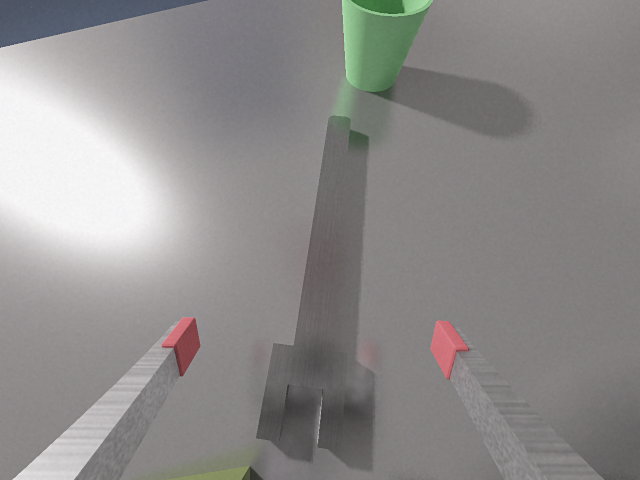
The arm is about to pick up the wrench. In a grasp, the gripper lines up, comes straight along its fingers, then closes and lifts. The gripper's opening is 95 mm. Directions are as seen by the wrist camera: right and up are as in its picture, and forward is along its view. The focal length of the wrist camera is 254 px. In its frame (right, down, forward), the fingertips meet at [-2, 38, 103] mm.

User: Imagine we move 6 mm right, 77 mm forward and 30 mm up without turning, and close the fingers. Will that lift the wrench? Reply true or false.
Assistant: true

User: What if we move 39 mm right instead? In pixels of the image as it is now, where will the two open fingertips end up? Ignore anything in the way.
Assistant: [295, 332] and [529, 335]

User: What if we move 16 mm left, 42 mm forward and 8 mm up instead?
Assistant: [205, 292] and [372, 294]
